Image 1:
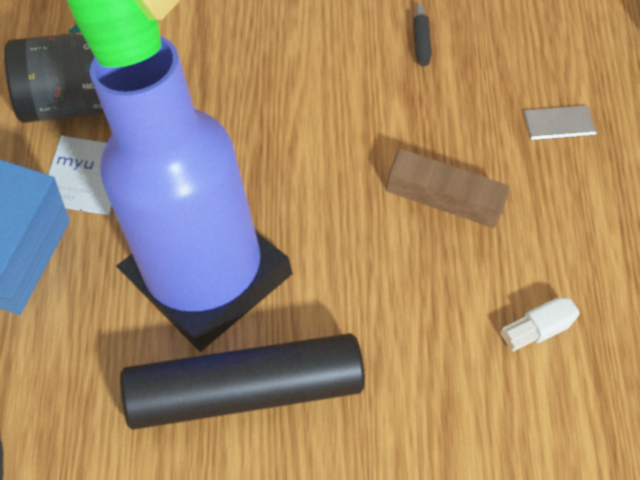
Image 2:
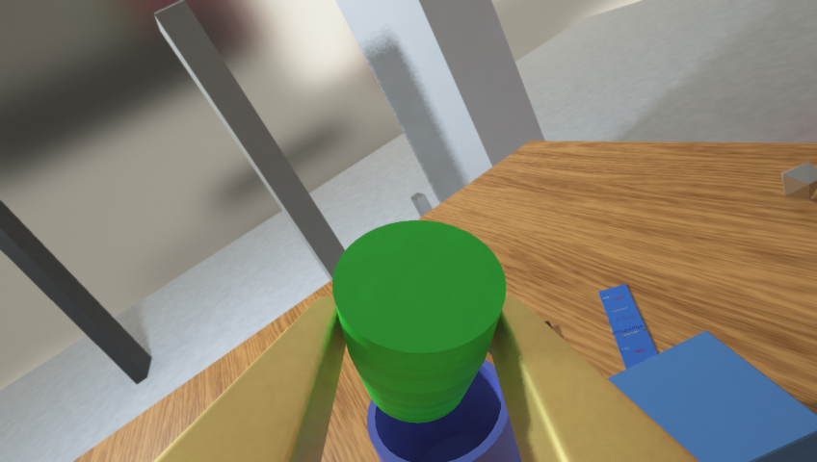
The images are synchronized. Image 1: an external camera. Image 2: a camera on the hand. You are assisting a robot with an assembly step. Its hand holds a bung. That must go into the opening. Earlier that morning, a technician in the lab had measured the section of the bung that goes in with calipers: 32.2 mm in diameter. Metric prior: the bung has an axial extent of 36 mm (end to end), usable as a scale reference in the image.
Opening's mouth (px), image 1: (134, 63)
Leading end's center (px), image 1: (129, 53)
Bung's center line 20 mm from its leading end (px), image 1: (114, 6)
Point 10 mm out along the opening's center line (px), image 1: (127, 45)
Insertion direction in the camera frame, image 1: [0.11, 0.60, 0.79]
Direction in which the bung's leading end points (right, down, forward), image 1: [0.21, 0.82, 0.54]
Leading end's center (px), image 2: (416, 371)
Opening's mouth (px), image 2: (436, 403)
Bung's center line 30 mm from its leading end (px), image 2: (418, 297)
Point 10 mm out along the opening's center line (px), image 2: (427, 376)
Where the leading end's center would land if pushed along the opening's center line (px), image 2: (425, 396)
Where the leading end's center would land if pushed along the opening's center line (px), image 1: (135, 70)

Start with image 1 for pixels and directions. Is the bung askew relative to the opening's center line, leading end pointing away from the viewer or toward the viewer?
Toward

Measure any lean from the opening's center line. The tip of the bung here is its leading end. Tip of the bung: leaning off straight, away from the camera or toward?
Toward

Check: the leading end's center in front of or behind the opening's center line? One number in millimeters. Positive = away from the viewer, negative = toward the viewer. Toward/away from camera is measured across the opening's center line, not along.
-4
